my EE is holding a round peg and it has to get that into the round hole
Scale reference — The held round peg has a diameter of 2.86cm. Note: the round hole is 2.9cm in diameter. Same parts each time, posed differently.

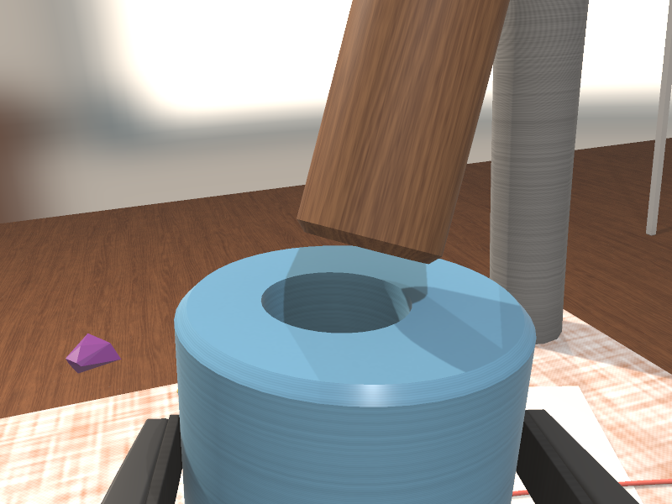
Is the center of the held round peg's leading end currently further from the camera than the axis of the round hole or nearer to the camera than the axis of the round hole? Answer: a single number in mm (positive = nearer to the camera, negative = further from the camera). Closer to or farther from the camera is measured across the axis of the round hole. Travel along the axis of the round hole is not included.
-2.6
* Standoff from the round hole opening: 9.9 mm

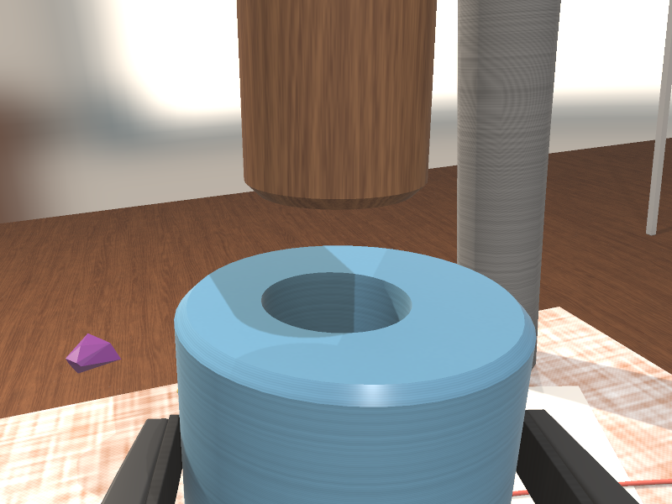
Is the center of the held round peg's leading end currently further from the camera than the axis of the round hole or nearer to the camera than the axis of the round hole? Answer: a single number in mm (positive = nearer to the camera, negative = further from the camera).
14.6
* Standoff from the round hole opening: 25.0 mm

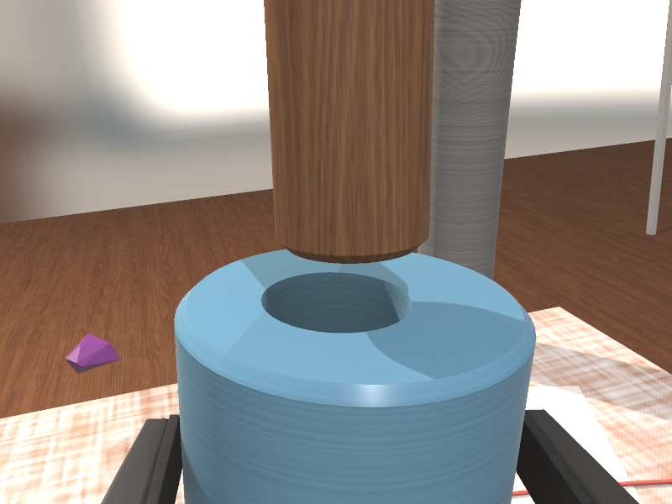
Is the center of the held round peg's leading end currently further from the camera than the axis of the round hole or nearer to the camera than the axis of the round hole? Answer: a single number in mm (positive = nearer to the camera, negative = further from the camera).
-0.5
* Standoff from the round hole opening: 11.3 mm

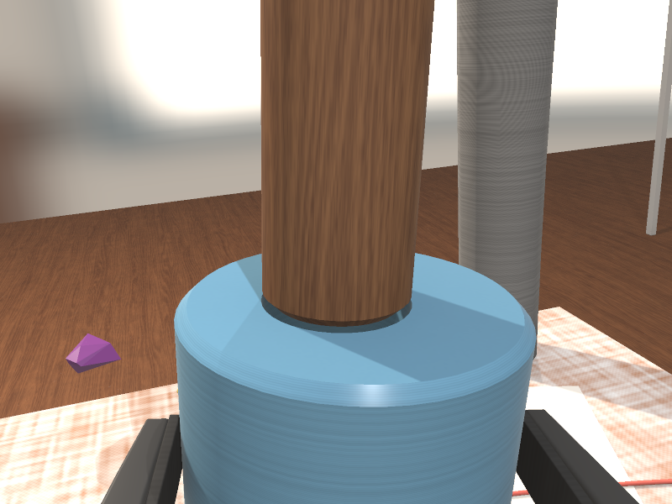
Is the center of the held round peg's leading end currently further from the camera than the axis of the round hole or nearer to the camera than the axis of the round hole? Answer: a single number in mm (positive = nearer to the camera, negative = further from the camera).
0.0
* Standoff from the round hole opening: 0.1 mm

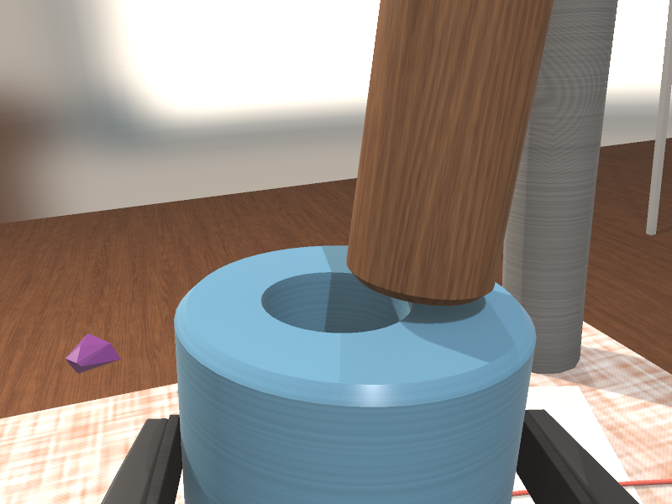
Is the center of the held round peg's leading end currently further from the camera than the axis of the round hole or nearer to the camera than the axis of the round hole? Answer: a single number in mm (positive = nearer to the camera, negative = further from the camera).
-3.1
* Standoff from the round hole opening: 3.7 mm

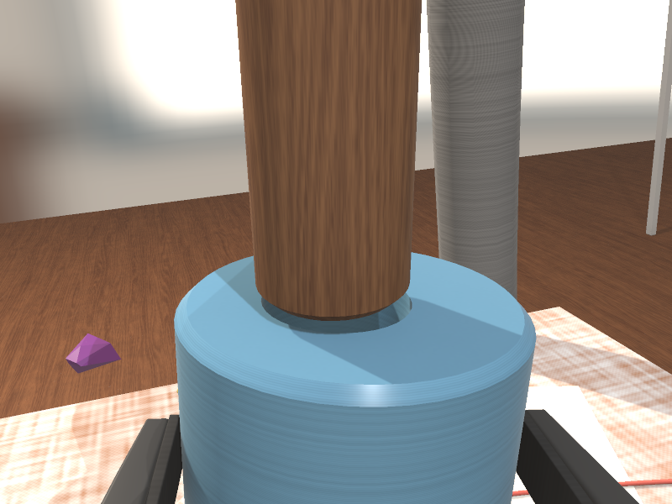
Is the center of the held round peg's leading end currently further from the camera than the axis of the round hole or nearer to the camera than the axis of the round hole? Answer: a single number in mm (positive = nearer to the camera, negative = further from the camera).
2.5
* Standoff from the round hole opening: 3.5 mm

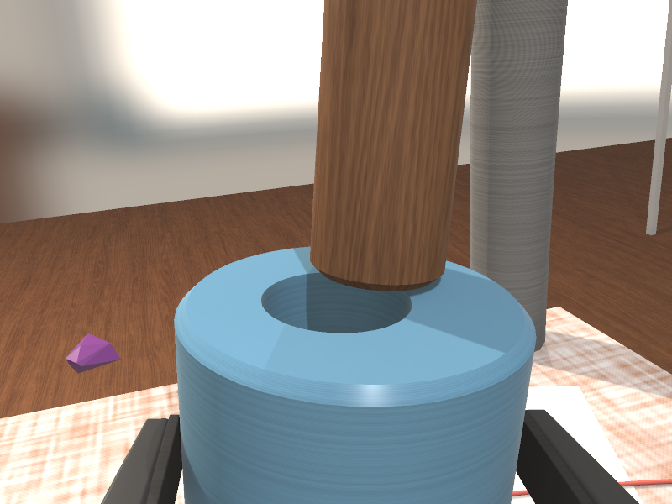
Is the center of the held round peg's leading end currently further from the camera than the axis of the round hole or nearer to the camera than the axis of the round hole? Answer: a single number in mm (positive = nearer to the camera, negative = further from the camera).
-14.0
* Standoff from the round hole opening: 0.9 mm

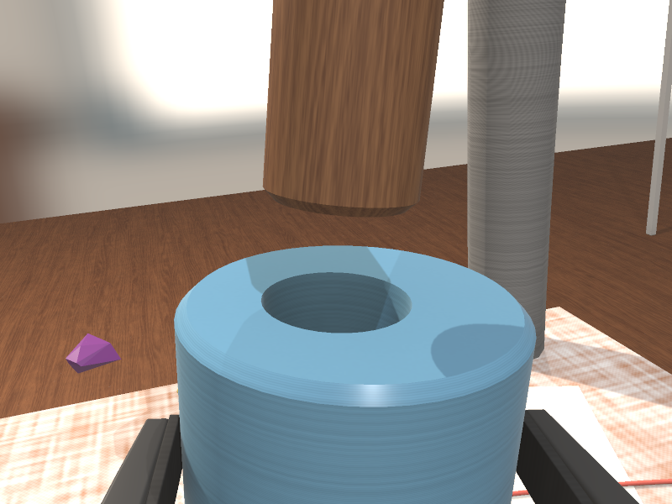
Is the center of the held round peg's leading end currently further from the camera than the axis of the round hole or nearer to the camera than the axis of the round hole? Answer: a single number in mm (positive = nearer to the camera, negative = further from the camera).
-0.2
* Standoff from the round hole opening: 19.2 mm
